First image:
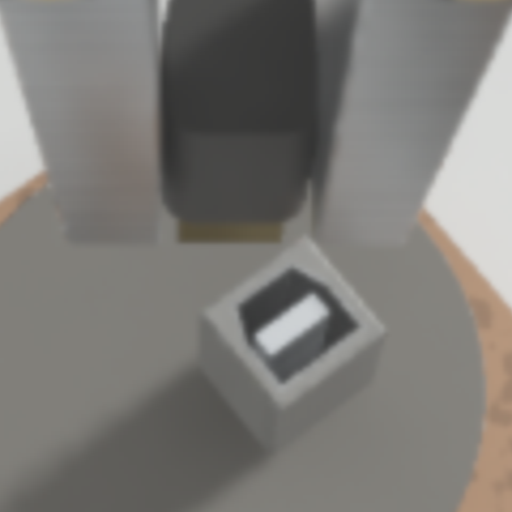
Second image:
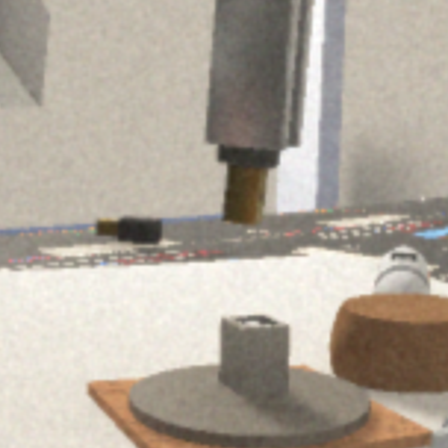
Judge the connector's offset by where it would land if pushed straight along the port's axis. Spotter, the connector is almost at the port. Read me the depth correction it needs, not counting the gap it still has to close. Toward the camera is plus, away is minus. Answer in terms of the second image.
-5.3 mm

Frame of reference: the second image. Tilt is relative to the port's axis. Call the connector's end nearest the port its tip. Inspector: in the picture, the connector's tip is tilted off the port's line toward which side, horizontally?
Left

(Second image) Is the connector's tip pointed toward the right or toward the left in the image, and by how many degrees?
Toward the left, 4°

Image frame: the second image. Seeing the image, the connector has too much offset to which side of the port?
The left
